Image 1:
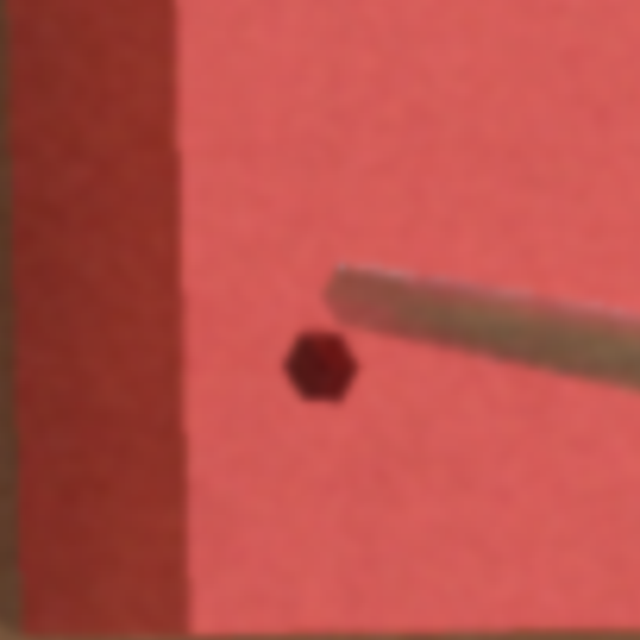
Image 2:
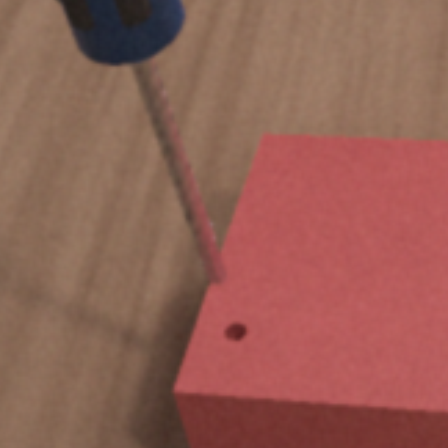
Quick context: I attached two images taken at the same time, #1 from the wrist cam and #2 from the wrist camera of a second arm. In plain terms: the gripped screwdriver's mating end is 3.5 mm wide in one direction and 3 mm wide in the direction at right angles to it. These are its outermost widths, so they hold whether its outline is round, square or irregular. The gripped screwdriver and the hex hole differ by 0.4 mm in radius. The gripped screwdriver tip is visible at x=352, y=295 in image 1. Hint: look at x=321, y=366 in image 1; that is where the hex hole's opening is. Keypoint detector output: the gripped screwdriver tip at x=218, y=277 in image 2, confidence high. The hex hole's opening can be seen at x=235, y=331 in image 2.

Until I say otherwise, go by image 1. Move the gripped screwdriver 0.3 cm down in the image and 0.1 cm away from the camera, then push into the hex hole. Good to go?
No. Swing the gripped screwdriver's back end 8 degrees up in the image and 2 degrees away from the camera, pivoting on its tip. Then make that move, and push it straight in.
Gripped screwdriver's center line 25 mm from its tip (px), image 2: x=183, y=181
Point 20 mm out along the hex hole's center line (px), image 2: x=215, y=246
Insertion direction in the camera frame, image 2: [0.05, 0.70, 0.71]
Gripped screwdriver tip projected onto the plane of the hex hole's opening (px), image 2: x=227, y=318
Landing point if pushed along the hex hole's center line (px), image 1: x=281, y=309
